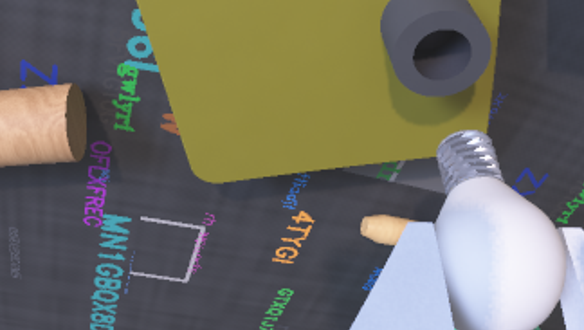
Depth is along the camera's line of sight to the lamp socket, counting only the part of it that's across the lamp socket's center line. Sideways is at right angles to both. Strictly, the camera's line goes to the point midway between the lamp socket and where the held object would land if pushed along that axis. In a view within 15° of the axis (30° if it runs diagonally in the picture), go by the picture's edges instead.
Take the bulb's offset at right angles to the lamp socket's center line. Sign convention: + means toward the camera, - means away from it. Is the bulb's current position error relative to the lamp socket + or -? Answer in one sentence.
The error is -.
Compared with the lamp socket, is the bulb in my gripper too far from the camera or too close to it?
It's too far from the camera.
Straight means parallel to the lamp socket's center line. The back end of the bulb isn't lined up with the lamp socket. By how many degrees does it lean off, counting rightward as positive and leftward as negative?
-5°
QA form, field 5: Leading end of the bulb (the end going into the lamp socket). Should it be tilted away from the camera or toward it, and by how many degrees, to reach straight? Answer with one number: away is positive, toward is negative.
7°
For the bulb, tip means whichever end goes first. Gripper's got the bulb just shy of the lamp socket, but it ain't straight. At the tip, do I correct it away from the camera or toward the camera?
Away
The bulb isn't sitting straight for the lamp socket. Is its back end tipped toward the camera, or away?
Away
